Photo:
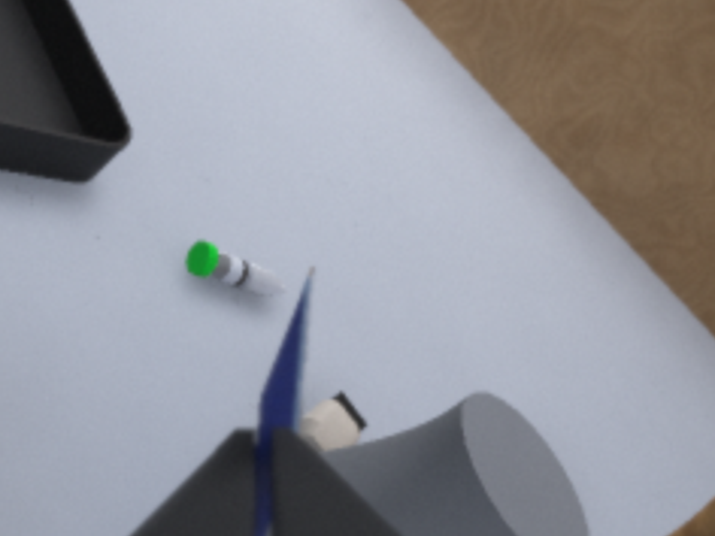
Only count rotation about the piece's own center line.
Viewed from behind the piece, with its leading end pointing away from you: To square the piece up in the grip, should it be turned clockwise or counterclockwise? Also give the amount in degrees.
Counterclockwise, 4°
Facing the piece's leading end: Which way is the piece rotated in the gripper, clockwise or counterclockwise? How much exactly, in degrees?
Counterclockwise, 4°
